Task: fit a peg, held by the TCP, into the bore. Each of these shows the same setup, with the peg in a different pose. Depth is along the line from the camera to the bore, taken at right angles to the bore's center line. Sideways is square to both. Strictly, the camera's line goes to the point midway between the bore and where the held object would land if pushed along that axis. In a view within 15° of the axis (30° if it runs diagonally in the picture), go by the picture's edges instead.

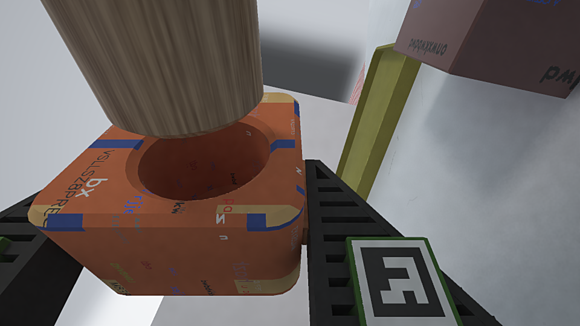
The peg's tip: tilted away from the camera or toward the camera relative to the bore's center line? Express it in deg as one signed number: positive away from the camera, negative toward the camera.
0
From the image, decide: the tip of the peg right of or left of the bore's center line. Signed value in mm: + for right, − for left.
0.0
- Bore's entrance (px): (205, 146)

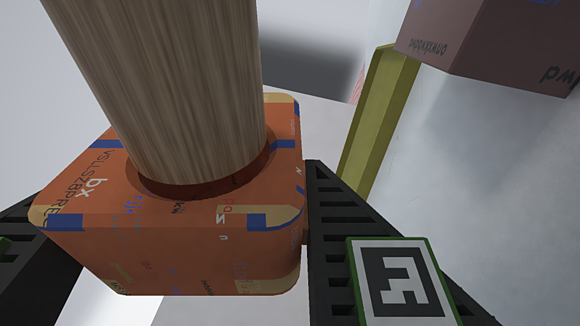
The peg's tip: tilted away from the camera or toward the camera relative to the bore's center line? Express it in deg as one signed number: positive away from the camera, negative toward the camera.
0
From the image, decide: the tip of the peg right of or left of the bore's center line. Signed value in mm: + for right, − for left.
-0.1
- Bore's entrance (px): (205, 146)

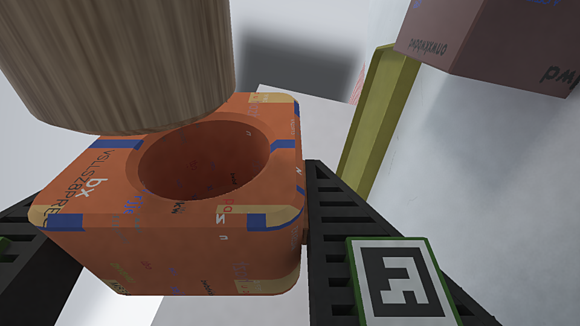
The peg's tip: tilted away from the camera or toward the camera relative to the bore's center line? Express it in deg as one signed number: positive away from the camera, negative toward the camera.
0
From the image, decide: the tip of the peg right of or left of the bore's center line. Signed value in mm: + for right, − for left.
-7.1
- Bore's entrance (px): (205, 146)

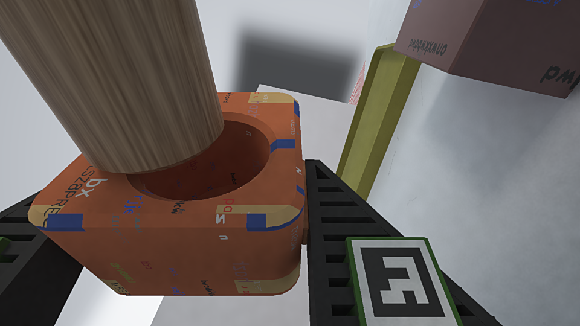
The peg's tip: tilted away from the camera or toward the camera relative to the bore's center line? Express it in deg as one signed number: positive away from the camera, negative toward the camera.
-4
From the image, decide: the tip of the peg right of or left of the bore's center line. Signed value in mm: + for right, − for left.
-8.6
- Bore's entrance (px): (205, 146)

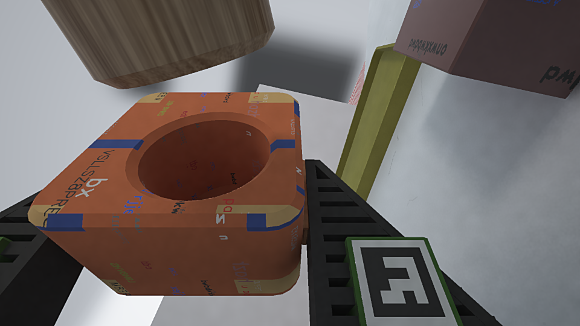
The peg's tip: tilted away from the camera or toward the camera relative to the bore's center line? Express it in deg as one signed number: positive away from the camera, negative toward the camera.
-12
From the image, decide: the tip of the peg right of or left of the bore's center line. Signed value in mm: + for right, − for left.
2.5
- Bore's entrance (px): (205, 146)
